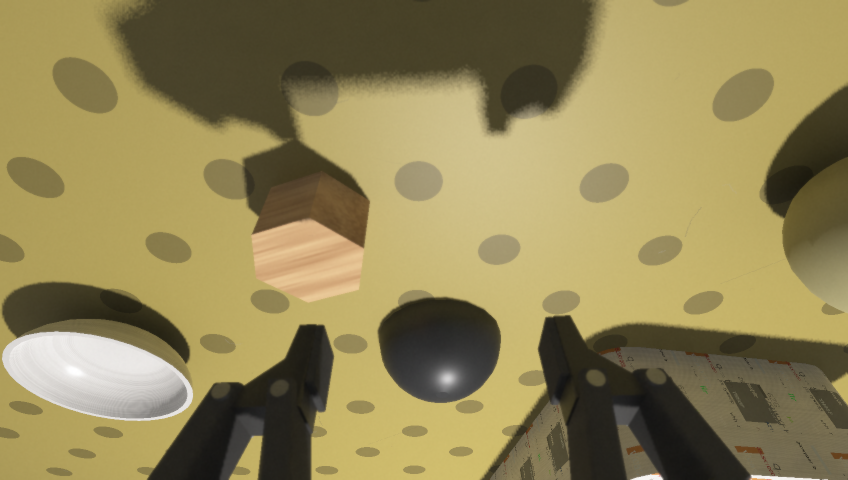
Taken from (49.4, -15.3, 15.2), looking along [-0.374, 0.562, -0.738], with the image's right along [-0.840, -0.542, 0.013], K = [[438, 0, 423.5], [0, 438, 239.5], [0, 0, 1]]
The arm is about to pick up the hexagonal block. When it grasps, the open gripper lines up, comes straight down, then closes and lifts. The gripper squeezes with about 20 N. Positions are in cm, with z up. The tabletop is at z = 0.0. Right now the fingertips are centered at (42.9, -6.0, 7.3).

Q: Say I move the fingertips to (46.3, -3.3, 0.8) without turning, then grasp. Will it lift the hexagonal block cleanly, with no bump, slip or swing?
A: Yes.
